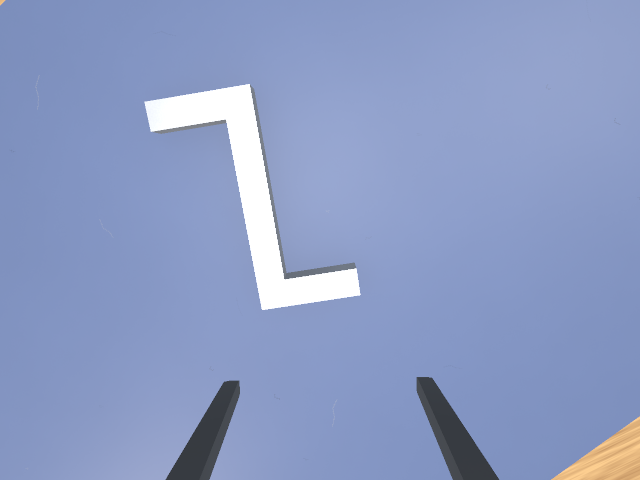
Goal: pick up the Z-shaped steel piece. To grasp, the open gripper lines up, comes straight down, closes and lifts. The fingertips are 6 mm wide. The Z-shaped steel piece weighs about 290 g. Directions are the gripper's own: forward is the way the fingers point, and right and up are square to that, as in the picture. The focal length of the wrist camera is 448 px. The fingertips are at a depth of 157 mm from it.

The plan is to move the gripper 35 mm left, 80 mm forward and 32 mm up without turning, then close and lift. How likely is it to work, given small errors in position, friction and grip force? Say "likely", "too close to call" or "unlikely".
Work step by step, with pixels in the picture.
Open fingertips: [197, 254] and [317, 251]
Their height above the table: 9 mm
Way in: clear.
The fingers overlap it by 5 mm from their tips.
Width at the pads: 14 mm
Once gripped, the pads press on it about 5° from head-on.
Weight: about 290 g
Center of mass: [258, 200], 27 mm horizontally from the middle of where it's gripped
The pads can hold that.
Answer: likely

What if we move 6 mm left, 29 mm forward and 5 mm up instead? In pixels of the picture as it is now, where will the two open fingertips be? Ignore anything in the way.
[237, 341] and [387, 338]

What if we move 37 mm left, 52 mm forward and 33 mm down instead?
[186, 398] and [315, 395]

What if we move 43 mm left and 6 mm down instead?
[119, 403] and [294, 400]

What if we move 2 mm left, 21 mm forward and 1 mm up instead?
[244, 359] and [400, 356]

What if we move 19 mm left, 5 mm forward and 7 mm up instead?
[190, 363] and [362, 360]

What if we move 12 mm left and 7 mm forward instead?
[209, 377] and [378, 374]

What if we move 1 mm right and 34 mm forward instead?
[257, 347] and [403, 344]
